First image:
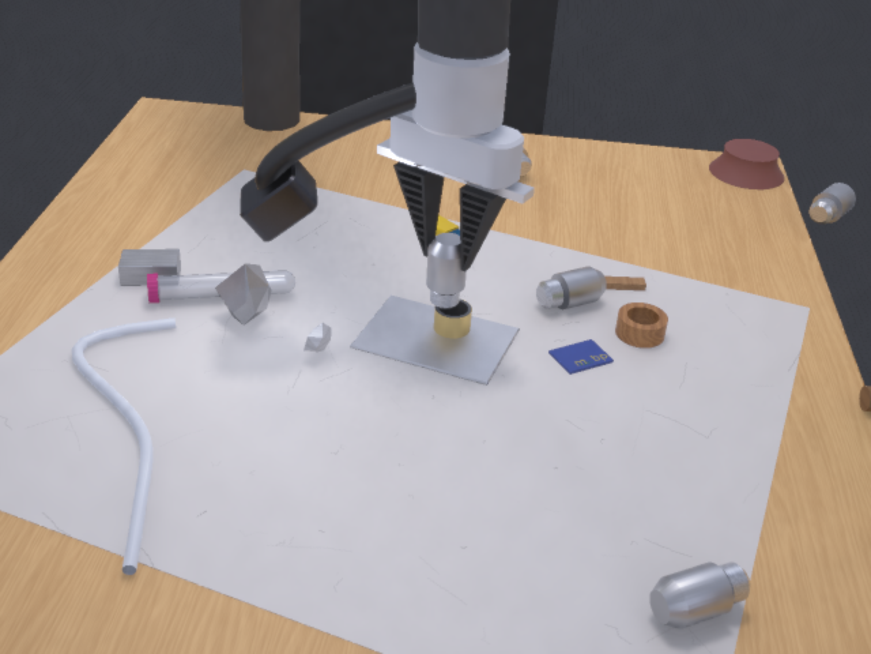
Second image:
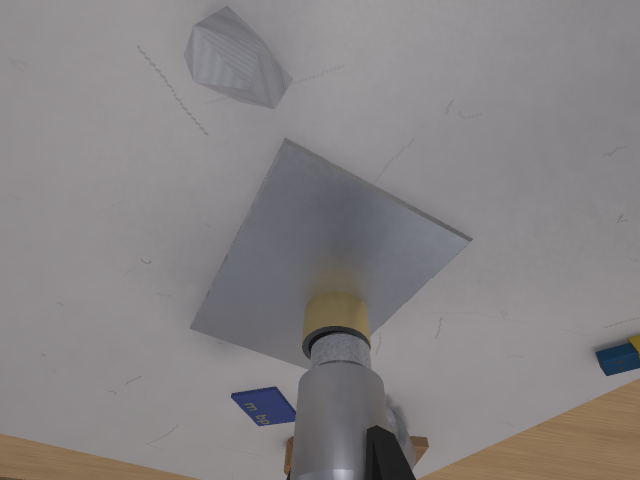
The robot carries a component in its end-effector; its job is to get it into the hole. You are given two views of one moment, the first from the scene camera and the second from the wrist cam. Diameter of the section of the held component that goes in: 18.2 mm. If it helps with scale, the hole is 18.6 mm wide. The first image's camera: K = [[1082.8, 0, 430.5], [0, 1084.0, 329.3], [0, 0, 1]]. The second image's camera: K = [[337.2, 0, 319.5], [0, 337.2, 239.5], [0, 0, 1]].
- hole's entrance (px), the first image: [453, 307]
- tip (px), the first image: [444, 303]
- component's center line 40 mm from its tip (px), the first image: [448, 247]
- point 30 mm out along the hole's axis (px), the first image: [456, 266]
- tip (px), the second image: [340, 345]
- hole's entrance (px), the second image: [336, 348]
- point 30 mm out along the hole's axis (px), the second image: [336, 446]
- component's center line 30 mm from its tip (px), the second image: [341, 449]
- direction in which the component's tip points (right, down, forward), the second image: [0.04, -0.60, 0.80]
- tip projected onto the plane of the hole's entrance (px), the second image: [340, 337]
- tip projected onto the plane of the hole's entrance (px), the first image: [444, 307]
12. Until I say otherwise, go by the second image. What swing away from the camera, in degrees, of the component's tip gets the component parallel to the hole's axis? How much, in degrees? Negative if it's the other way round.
0.0
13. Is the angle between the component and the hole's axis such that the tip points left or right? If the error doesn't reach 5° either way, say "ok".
ok
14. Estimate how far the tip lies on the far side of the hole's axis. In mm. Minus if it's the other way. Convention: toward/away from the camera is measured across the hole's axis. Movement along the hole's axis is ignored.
-6
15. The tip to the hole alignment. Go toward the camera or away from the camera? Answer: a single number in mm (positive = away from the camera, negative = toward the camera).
6
